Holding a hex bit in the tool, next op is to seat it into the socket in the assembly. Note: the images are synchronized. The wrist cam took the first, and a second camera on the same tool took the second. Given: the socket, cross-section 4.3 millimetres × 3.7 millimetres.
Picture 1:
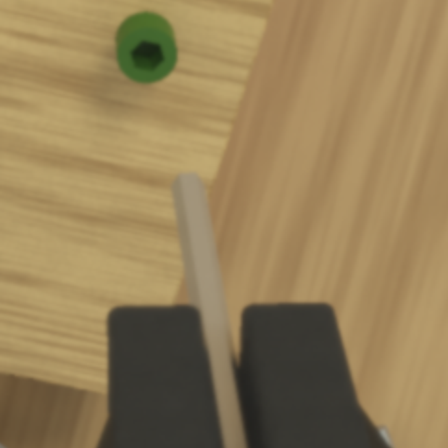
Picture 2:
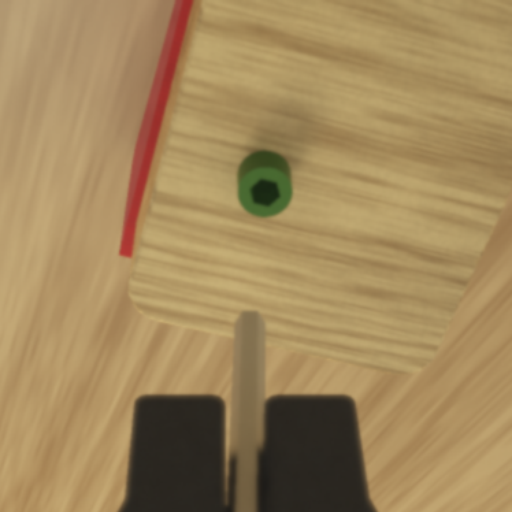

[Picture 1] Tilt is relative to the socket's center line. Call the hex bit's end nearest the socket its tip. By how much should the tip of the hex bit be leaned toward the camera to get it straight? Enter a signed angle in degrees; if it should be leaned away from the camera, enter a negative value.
-6.5°
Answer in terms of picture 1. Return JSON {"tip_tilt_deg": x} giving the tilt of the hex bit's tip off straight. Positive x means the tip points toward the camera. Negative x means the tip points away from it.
{"tip_tilt_deg": 6.5}
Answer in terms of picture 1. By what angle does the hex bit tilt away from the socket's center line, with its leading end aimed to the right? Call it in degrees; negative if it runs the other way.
-0.5
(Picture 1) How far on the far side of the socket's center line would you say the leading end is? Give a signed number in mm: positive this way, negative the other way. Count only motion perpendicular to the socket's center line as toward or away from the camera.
1
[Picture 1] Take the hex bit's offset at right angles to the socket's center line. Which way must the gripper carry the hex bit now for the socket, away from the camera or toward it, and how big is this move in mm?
Toward the camera, 1 mm.
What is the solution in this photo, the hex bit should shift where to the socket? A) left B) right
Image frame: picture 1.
A
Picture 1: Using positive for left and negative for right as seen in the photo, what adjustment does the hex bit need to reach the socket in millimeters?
+2 mm
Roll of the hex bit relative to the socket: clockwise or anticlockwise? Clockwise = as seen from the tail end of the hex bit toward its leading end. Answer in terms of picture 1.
anticlockwise
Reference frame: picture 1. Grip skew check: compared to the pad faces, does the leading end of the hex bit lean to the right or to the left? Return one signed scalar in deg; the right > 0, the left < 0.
-1.7
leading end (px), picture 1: (187, 183)
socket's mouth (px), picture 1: (147, 56)
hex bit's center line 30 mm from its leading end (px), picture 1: (220, 379)
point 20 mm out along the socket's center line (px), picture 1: (157, 130)
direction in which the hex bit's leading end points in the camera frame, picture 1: [-0.04, -0.54, 0.84]
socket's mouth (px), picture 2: (265, 192)
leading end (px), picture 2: (250, 321)
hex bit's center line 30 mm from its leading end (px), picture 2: (246, 472)
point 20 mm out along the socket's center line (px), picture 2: (268, 271)
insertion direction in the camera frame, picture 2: [0.01, -0.61, 0.80]
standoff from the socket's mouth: 32 mm
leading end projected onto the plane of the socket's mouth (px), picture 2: (247, 190)
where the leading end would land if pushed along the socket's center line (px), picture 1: (167, 58)
